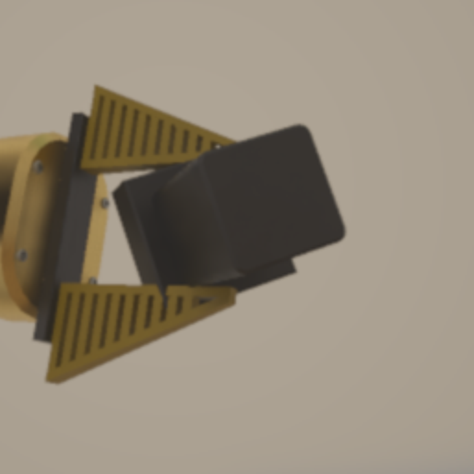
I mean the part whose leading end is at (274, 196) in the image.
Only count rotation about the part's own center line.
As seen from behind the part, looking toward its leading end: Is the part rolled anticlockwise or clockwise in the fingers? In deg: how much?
28° clockwise
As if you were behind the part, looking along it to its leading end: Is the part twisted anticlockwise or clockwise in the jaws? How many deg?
28° clockwise
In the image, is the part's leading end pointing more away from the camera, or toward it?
toward
